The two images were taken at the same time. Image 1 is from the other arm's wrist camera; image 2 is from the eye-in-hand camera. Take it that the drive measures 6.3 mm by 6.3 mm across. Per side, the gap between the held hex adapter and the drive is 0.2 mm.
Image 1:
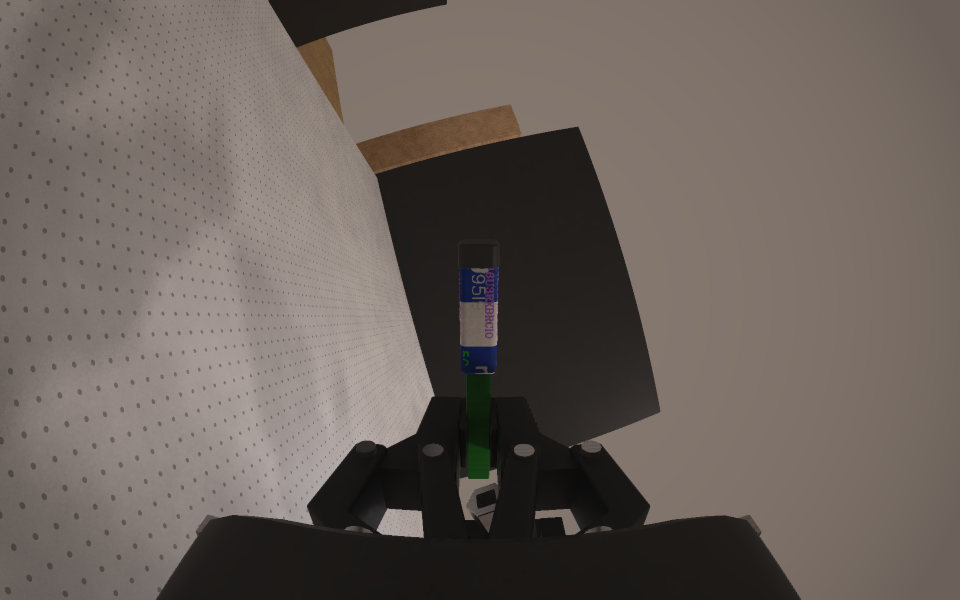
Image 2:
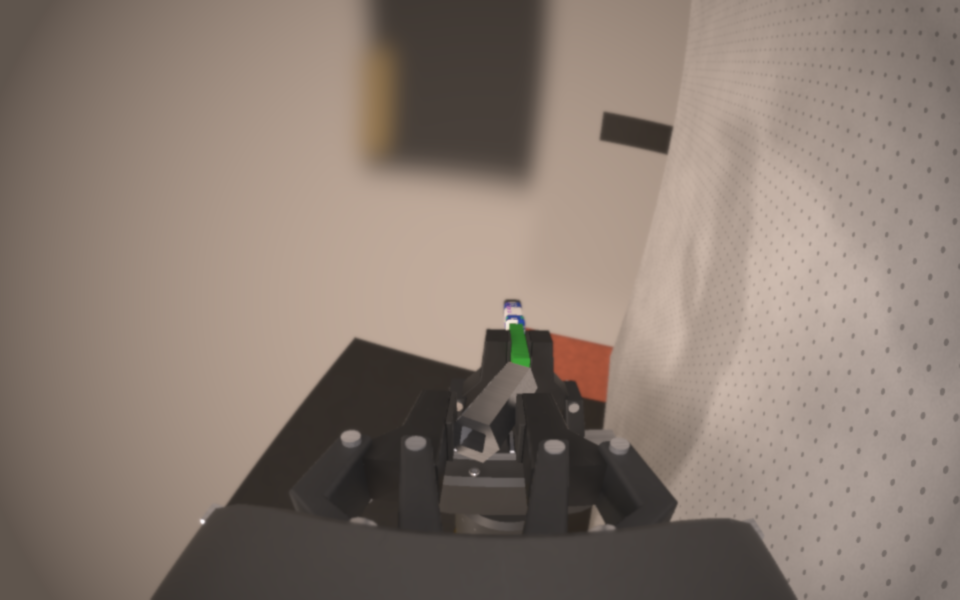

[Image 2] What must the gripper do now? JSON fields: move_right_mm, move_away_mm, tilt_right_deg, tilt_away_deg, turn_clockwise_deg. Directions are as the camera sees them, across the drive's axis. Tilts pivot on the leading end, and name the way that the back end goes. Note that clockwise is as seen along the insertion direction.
{"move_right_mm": 2.3, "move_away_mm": 1.5, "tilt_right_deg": 21, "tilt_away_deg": 5, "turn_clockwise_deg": -6}
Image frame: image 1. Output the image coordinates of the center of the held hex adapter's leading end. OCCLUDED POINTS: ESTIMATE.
[486, 498]
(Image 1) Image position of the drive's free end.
[478, 471]
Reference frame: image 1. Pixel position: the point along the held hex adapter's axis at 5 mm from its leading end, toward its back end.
[491, 507]
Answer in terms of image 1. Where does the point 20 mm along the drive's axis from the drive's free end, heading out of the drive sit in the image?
[478, 514]
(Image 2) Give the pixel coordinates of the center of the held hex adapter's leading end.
[516, 381]
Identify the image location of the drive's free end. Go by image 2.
[521, 366]
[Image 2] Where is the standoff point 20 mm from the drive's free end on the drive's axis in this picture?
[525, 394]
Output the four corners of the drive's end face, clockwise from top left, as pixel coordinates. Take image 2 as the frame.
[513, 358], [530, 358], [528, 373], [512, 373]
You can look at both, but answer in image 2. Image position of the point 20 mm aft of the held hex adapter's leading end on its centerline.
[495, 409]
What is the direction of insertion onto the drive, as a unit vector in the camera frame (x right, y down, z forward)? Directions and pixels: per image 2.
[0.03, -0.30, 0.95]
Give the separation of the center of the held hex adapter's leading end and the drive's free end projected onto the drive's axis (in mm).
13
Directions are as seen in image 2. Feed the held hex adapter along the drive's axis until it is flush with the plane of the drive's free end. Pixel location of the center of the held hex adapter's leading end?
[514, 363]
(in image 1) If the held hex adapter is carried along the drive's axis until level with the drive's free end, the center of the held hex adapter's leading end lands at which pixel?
[486, 469]
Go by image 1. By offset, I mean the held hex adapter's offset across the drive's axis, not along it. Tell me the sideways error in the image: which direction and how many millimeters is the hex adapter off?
Right, 2 mm
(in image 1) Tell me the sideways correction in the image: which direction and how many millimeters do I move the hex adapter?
Left, 2 mm
